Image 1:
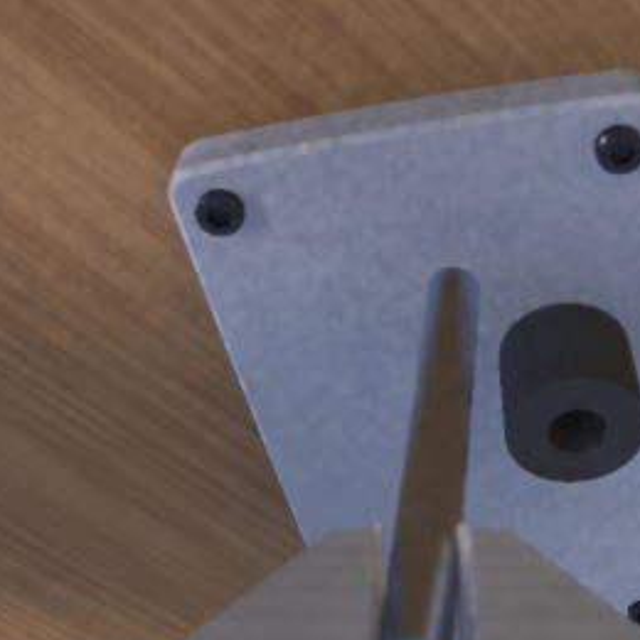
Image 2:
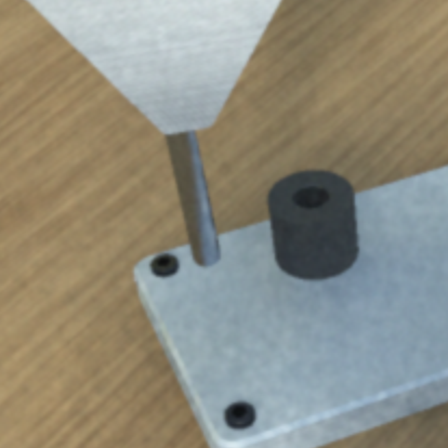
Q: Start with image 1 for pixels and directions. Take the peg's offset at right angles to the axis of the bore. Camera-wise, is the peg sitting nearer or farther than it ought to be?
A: nearer
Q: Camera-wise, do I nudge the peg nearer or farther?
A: farther
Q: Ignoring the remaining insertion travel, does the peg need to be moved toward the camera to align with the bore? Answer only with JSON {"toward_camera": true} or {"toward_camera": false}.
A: {"toward_camera": false}
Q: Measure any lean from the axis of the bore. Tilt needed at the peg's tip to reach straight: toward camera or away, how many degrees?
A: Toward, 2°
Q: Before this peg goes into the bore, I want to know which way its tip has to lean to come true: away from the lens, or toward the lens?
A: Toward the lens
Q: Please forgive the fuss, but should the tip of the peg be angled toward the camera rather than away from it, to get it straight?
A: Yes
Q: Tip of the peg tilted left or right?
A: Right
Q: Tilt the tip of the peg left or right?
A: Left
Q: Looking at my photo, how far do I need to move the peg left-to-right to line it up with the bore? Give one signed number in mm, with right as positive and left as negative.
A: +10.5 mm
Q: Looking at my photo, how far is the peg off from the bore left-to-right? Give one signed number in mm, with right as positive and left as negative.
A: -10.5 mm
